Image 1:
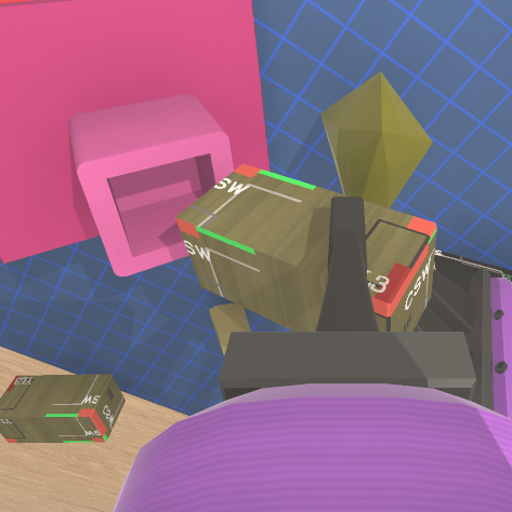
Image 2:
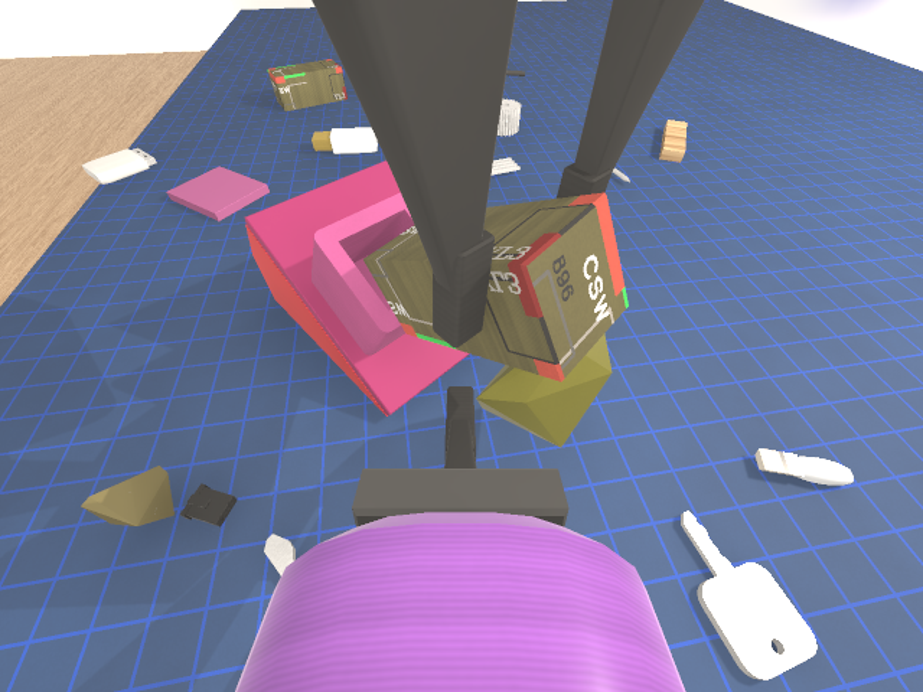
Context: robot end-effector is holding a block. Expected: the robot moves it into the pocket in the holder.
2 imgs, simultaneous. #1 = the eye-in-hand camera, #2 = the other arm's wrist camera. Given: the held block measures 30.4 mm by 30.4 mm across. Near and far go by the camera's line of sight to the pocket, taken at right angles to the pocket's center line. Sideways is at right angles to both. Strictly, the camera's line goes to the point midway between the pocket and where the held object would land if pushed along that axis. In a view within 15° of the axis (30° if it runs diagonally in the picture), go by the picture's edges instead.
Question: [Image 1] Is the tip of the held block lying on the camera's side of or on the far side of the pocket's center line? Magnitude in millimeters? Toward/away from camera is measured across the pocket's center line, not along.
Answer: far side, 6 mm
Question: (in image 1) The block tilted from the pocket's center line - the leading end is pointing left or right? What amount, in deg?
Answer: left, 29°
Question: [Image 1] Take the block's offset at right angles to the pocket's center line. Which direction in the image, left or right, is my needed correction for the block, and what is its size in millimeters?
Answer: Left, 11 mm
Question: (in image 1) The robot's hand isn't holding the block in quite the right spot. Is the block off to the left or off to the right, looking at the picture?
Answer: It's off to the right.
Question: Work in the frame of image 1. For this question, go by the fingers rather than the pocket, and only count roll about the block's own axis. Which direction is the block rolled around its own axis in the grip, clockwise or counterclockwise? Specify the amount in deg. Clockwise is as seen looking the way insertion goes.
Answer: counterclockwise, 7°
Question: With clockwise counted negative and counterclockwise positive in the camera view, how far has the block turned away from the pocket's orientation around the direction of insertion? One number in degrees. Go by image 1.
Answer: +5°
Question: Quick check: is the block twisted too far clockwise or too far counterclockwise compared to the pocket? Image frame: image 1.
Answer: counterclockwise
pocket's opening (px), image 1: (171, 205)
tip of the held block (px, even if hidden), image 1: (220, 224)
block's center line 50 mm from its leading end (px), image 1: (351, 275)
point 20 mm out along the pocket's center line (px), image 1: (186, 238)
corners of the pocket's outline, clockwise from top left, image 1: (106, 178), (210, 153), (224, 228), (133, 257)
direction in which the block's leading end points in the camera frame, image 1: [-0.87, -0.26, 0.42]
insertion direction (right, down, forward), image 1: [-0.50, -0.47, 0.72]
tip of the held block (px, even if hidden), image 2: (416, 274)
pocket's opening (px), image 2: (397, 257)
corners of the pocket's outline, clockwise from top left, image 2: (338, 241), (404, 209), (450, 272), (388, 310)
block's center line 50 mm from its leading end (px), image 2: (521, 283)
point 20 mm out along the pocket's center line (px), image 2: (410, 231)
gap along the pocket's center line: 13 mm
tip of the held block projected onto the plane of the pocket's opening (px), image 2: (407, 288)
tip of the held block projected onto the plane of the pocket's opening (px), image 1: (209, 204)
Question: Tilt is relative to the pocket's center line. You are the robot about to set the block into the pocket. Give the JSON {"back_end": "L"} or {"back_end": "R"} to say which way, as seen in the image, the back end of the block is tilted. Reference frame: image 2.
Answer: {"back_end": "R"}
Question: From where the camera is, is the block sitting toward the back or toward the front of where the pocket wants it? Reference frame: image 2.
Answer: front
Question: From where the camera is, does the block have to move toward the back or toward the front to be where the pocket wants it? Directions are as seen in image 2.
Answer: back
